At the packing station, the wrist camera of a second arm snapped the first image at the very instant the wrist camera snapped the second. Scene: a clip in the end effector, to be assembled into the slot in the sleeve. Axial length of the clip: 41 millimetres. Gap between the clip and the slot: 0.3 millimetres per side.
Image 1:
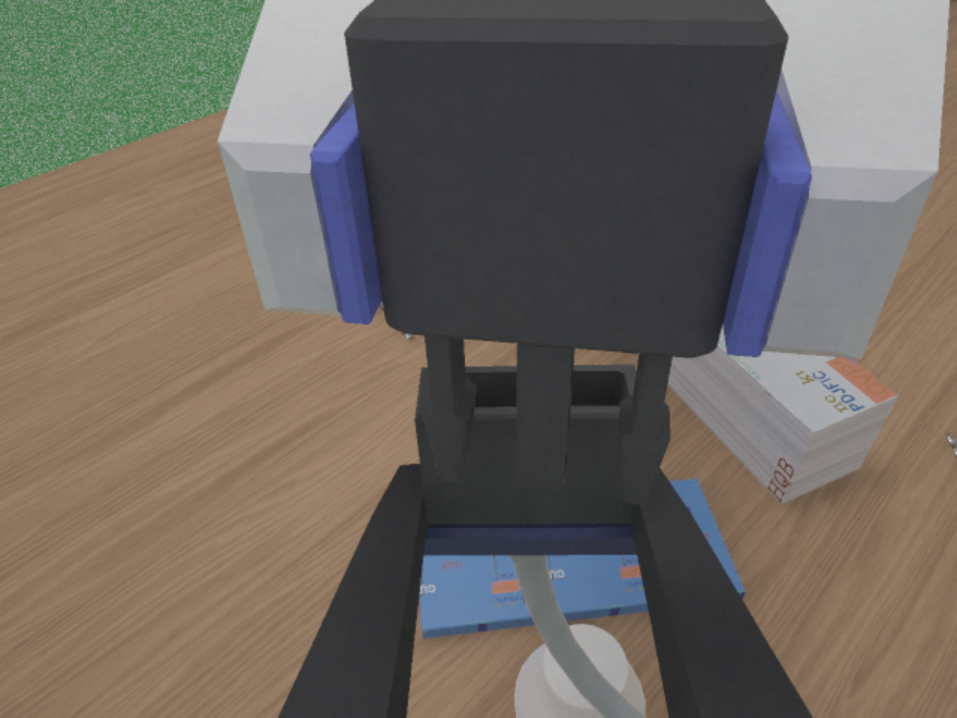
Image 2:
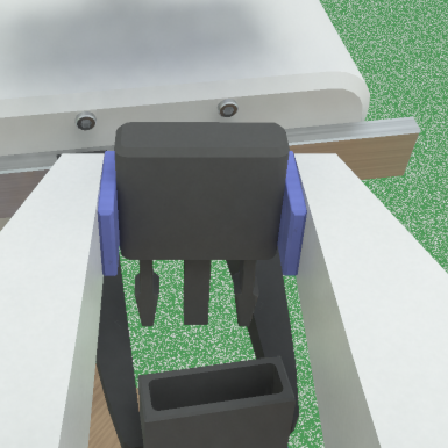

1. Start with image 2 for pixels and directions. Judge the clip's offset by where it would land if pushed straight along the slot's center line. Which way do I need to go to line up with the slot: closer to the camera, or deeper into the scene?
Closer to the camera.
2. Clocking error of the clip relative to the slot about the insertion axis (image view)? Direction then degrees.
CW 9 deg
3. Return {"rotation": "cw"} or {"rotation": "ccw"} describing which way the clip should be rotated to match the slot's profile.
{"rotation": "ccw"}
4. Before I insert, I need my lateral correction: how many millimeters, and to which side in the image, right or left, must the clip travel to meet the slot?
4 mm, right
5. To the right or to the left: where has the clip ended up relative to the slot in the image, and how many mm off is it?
To the left, 4 mm
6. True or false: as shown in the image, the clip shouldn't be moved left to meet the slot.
True
